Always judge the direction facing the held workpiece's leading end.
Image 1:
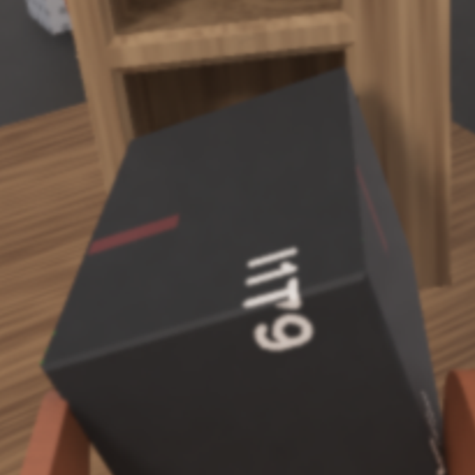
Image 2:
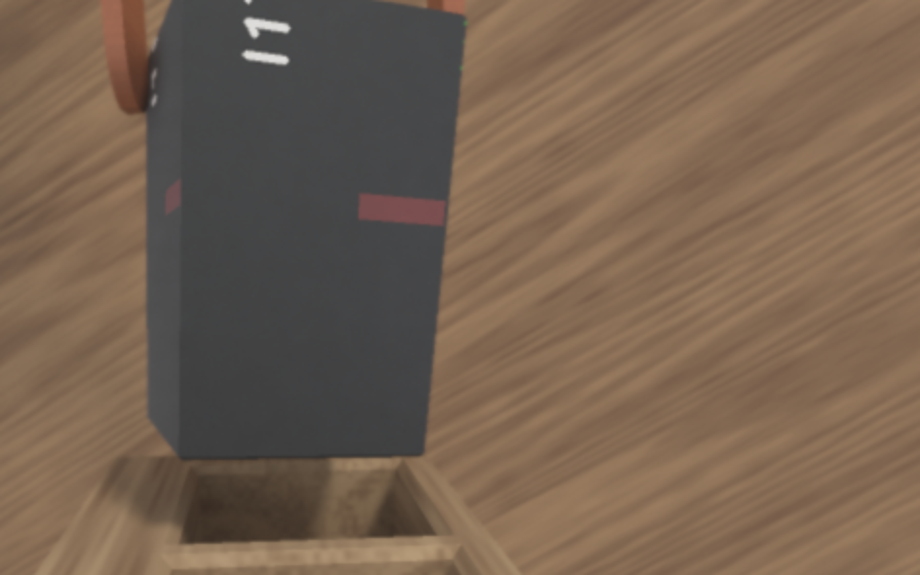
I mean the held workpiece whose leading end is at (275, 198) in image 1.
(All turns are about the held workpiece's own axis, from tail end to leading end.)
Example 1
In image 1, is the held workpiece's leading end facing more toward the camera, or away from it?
away
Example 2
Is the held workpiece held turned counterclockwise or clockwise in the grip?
clockwise
